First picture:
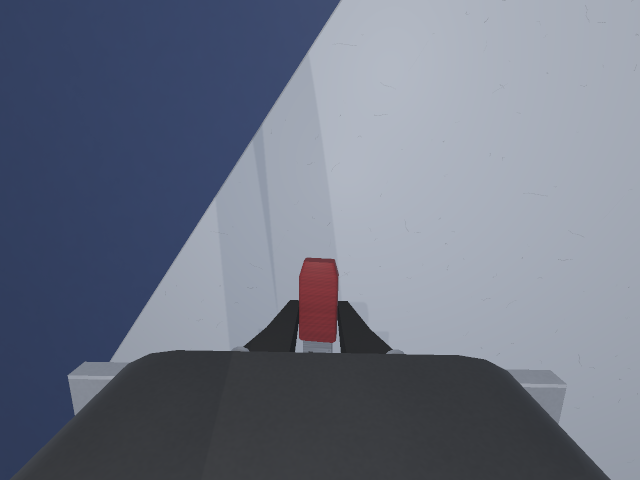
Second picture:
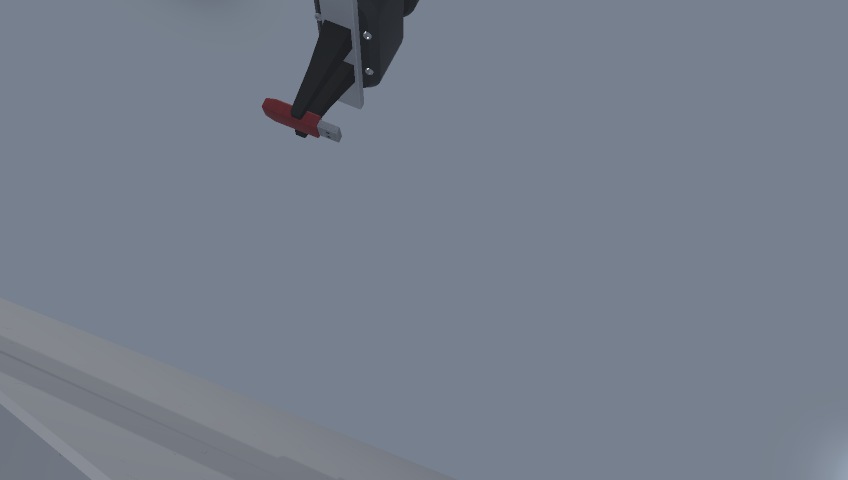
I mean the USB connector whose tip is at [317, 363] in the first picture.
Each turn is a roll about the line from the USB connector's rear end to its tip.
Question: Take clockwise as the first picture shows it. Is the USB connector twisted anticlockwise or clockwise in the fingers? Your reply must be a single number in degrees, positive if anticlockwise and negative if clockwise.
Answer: -7

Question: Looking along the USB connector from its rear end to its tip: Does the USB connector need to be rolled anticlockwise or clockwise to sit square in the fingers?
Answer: Anticlockwise
